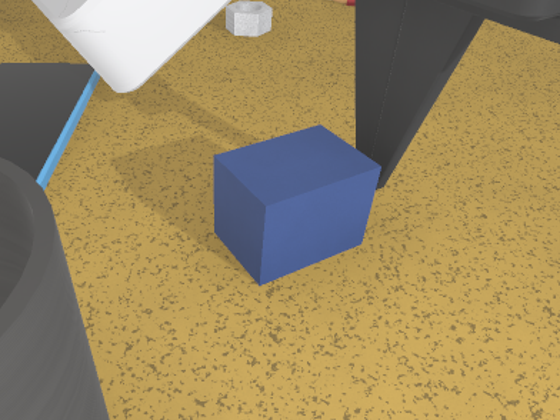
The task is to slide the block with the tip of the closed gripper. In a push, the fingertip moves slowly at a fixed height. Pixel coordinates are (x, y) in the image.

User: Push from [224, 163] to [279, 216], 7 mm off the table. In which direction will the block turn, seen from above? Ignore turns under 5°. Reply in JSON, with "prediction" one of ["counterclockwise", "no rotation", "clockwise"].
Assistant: {"prediction": "no rotation"}
